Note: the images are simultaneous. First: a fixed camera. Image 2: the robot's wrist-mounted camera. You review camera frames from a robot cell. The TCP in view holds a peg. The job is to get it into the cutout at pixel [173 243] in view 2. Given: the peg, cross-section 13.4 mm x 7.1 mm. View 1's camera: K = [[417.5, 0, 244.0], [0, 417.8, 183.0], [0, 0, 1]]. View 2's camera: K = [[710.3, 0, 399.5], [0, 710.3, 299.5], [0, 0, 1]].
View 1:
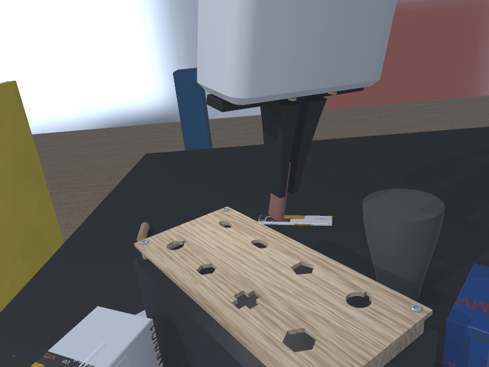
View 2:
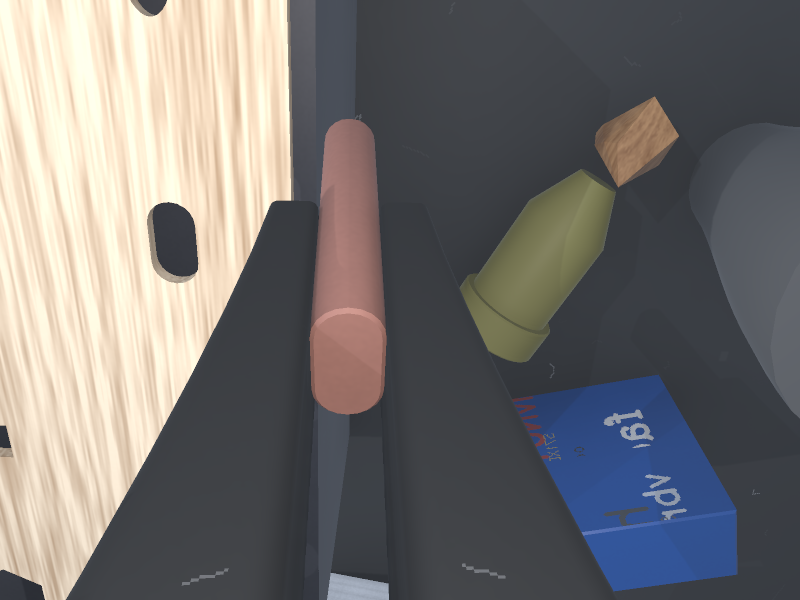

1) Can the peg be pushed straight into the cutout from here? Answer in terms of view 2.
Not yet. Tilt the peg's rear end 4.1° left and 10.2° up in the image, pivoting on its tip. Move the peg 29.1 mm left and 14.5 mm down in the image. Then guide it straight in.
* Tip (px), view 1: [276, 216]
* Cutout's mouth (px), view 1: [259, 243]
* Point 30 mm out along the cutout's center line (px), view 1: [255, 203]
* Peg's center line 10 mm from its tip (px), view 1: [277, 205]
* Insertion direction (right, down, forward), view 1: [0.10, 0.92, 0.37]
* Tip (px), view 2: [349, 161]
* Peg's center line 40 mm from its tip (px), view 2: [348, 335]
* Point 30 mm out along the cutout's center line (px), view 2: [97, 334]
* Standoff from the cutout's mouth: 4.0 mm
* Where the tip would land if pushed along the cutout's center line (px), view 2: [351, 154]
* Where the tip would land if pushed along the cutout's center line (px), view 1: [276, 221]
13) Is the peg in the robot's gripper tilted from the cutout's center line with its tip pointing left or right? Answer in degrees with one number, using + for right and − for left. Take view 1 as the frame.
-9.7
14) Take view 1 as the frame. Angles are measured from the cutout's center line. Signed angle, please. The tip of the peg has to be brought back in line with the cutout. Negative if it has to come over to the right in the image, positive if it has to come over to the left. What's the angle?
-9.7°
